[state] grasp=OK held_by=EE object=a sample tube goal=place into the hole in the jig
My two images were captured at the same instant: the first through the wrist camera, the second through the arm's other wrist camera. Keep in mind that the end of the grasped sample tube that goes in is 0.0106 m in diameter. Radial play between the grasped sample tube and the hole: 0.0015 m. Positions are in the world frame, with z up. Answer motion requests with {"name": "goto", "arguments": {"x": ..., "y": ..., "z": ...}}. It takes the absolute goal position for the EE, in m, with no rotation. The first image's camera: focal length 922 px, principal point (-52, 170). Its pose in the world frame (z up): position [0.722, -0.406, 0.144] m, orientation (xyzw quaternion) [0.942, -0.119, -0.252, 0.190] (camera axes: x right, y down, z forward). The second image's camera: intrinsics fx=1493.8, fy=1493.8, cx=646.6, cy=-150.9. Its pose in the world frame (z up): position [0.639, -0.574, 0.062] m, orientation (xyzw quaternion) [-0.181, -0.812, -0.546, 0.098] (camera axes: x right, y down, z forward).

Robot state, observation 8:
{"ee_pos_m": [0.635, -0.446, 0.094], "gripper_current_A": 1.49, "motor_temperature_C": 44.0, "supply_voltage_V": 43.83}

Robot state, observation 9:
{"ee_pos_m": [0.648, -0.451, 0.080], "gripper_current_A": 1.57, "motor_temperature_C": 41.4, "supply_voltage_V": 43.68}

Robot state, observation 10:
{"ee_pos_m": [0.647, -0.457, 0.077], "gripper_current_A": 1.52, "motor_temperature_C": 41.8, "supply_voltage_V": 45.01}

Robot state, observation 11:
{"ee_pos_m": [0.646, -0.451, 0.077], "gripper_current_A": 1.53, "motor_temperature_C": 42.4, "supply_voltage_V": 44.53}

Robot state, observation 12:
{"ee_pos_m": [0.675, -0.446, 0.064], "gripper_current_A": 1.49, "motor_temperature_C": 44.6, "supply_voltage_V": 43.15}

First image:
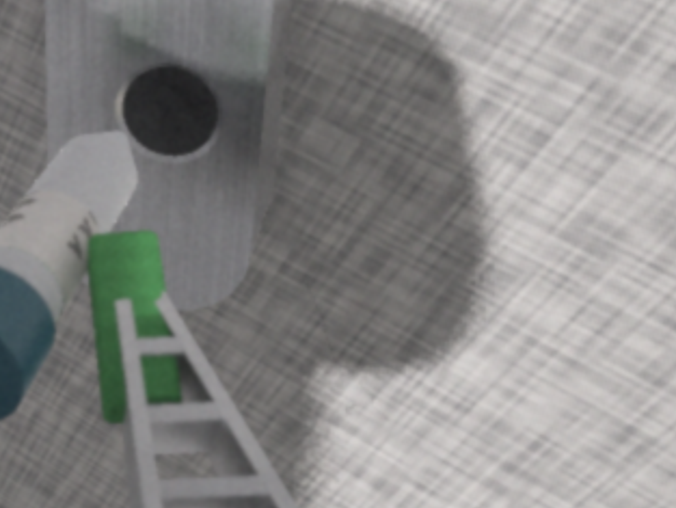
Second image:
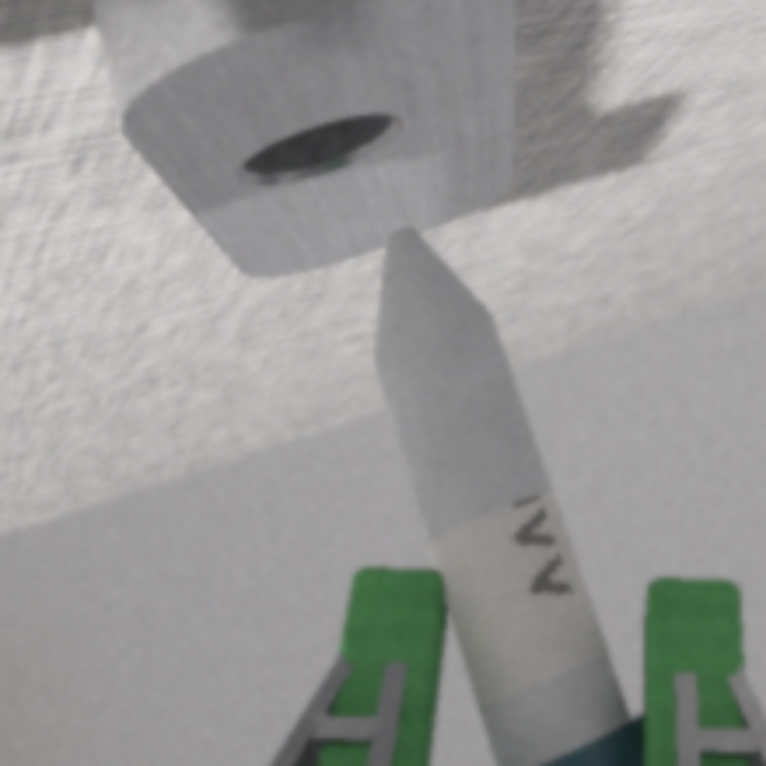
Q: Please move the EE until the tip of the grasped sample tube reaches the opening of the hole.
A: {"name": "goto", "arguments": {"x": 0.679, "y": -0.447, "z": 0.054}}

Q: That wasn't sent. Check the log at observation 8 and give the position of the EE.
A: [0.635, -0.446, 0.094]
